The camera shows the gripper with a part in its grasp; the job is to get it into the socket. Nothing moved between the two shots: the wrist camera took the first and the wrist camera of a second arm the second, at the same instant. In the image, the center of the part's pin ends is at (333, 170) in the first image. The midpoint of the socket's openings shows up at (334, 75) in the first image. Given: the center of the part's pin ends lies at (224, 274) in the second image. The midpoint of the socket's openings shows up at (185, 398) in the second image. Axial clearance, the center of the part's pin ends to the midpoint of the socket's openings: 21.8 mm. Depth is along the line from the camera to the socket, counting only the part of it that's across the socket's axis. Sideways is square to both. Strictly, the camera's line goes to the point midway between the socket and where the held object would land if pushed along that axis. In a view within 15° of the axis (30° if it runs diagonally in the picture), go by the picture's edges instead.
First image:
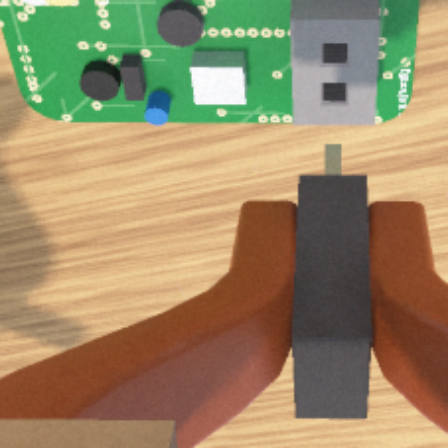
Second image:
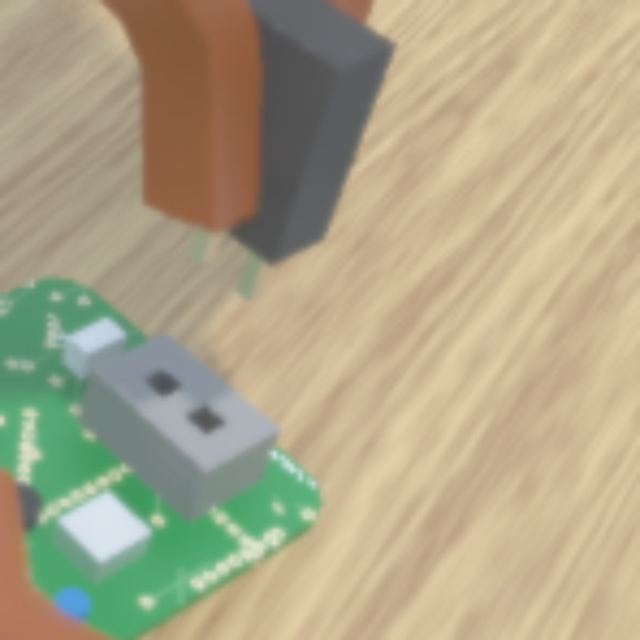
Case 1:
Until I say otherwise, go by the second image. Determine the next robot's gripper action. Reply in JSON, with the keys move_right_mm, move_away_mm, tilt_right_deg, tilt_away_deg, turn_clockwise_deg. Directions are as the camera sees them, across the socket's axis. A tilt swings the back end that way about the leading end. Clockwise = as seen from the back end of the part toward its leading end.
{"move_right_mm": 0.1, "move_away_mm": 0.1, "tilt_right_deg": 0, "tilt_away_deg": 0, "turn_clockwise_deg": 0}
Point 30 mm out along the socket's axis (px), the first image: (333, 211)
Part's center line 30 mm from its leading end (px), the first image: (331, 341)
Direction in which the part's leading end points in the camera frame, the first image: [0.00, -0.71, 0.71]
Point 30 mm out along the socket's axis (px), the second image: (242, 222)
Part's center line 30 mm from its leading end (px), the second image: (292, 63)
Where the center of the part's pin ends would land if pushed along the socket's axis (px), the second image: (184, 399)
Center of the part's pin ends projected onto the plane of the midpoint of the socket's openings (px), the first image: (333, 75)
